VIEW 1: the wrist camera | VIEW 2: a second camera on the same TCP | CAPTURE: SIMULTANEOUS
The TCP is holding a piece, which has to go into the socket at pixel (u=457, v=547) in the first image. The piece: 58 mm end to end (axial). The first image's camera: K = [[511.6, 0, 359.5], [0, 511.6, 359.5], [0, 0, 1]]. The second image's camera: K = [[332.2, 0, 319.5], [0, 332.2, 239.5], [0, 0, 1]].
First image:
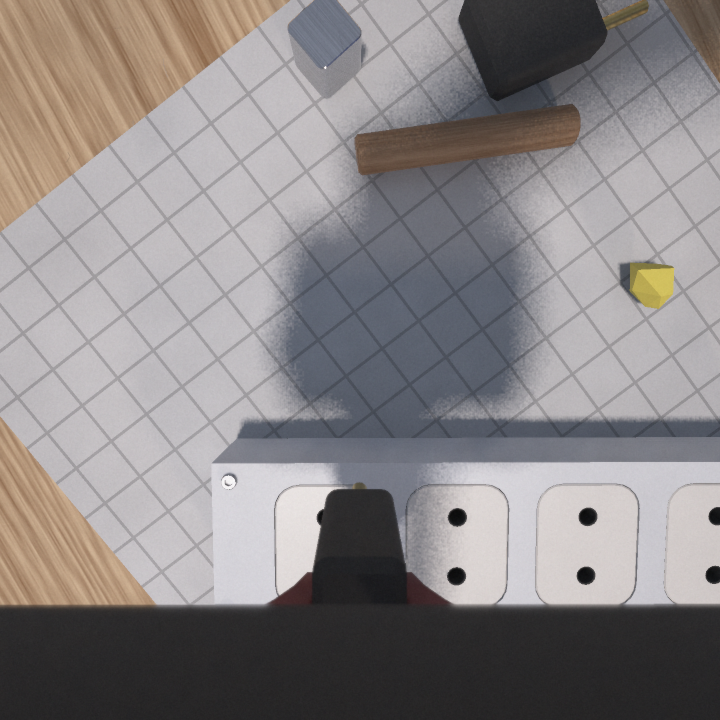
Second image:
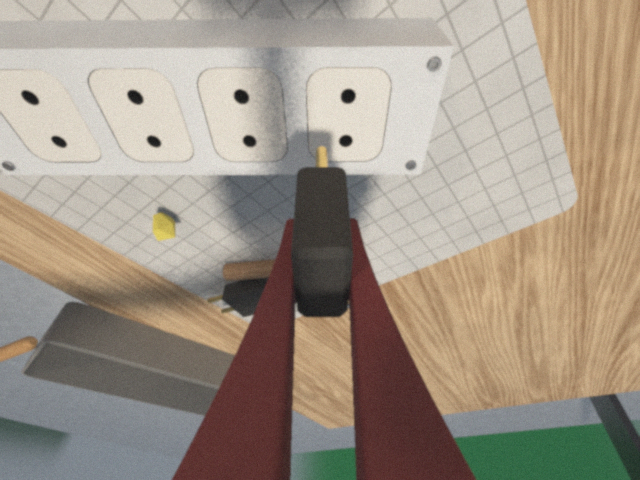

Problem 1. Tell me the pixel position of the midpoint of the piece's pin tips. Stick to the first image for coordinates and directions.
[359, 522]

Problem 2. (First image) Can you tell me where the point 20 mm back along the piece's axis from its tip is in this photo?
[359, 555]

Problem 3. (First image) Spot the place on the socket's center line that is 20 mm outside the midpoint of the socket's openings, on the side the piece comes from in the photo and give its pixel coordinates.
[471, 579]

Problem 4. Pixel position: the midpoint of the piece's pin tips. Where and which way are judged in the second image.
[321, 171]

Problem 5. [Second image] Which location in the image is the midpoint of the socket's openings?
[245, 120]

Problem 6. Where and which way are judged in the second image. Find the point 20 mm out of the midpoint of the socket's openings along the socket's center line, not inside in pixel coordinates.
[236, 147]

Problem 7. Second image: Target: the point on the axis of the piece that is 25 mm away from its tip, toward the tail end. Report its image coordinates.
[321, 213]

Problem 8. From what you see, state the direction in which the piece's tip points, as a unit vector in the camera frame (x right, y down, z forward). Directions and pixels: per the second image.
[0.00, -0.73, 0.68]

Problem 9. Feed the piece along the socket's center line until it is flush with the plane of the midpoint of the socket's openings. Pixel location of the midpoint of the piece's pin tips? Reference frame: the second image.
[321, 150]

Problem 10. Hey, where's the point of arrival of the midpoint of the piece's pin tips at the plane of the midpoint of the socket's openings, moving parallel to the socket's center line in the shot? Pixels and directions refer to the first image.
[359, 503]

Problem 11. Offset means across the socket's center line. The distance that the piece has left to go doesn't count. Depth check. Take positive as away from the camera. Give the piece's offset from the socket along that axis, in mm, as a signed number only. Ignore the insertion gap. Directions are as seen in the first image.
-21.4

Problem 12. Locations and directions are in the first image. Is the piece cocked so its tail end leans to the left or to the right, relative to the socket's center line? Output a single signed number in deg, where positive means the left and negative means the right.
1

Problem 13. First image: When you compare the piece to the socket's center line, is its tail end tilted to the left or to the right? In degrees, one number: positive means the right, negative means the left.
-1
